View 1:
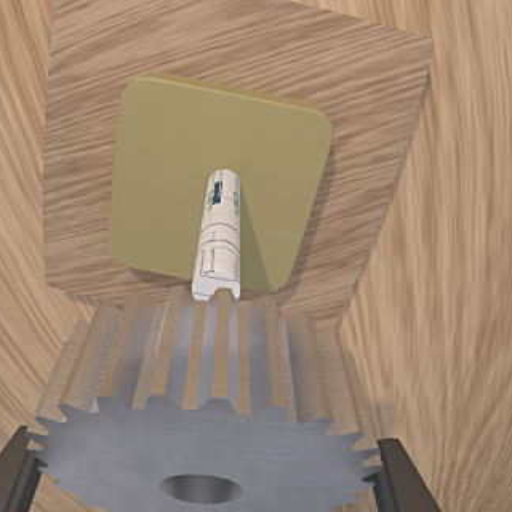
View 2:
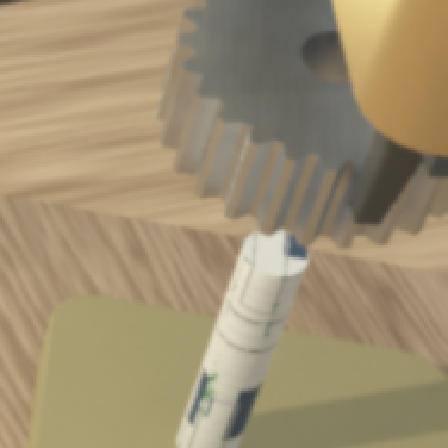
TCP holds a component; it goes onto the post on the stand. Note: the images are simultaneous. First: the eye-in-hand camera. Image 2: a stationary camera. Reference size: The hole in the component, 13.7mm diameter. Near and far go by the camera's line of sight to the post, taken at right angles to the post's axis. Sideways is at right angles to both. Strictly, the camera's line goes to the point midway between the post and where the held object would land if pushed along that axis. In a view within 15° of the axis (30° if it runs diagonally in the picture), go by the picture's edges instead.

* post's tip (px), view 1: (215, 290)
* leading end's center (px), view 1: (207, 395)
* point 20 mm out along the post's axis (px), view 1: (211, 344)
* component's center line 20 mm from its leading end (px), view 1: (201, 483)
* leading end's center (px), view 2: (311, 133)
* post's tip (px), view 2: (276, 252)
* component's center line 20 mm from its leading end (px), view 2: (337, 62)
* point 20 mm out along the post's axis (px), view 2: (299, 188)
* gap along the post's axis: 36.1 mm
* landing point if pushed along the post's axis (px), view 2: (269, 252)
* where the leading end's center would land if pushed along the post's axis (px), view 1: (215, 286)
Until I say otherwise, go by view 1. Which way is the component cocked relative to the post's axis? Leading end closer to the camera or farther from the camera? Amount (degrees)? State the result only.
0°
